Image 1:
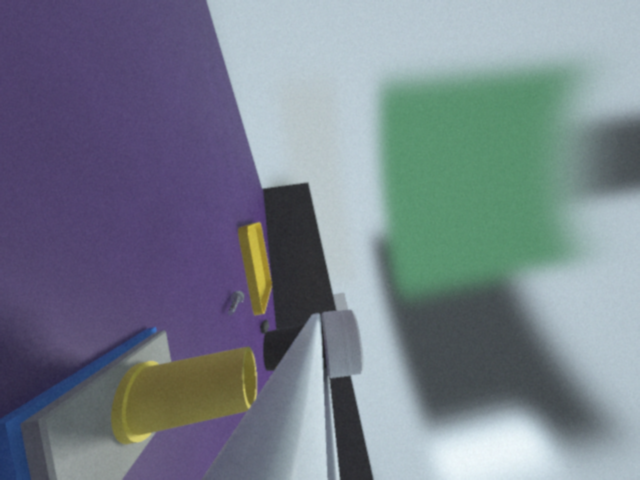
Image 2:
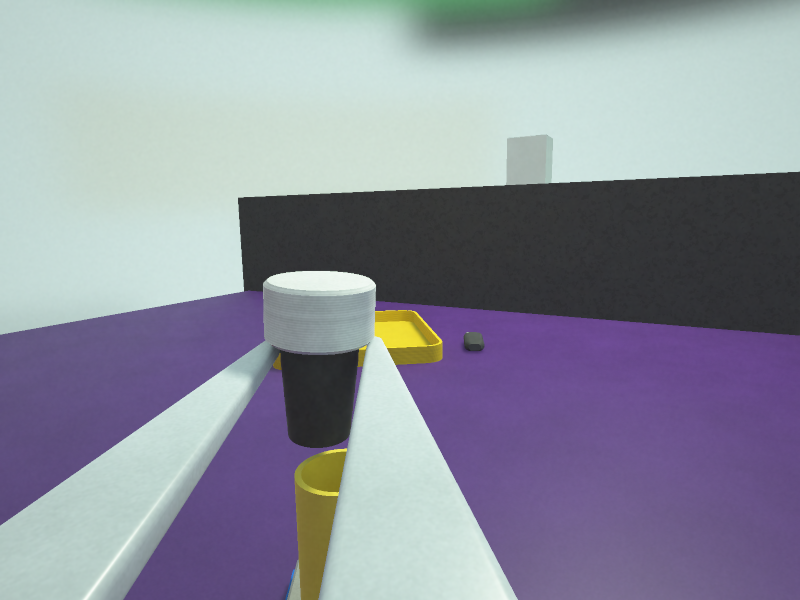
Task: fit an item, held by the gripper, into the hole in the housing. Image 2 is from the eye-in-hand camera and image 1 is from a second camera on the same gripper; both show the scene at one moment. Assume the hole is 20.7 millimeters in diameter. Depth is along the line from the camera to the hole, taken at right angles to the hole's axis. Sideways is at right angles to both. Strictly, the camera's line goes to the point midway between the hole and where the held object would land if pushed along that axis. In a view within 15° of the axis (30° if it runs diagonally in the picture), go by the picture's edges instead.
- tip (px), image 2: (319, 432)
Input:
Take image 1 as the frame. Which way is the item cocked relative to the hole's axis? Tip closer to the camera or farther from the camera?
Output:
farther
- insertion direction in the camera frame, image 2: [0.01, 0.99, 0.16]
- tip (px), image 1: (267, 350)
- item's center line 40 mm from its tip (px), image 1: (352, 340)
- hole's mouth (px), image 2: (341, 470)
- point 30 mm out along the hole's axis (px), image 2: (337, 358)
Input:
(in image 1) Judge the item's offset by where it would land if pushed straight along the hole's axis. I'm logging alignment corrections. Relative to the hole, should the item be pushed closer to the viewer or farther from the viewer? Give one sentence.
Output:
It should be pushed closer to the viewer.
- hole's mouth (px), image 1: (250, 376)
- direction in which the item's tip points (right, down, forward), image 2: [-0.04, 0.97, 0.23]
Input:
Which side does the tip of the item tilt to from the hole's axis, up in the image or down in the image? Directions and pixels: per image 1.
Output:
up
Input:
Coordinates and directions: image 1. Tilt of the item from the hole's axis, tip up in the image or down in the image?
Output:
up
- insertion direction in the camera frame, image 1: [-0.98, 0.16, -0.10]
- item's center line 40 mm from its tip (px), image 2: (320, 287)
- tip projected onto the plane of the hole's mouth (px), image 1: (251, 353)
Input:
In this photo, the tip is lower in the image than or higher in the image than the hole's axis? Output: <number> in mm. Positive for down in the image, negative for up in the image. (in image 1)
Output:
-9.0
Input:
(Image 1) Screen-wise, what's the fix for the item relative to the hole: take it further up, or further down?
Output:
Take it further down on the screen.
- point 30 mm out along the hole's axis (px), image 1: (319, 362)
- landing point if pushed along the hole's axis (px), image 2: (320, 457)
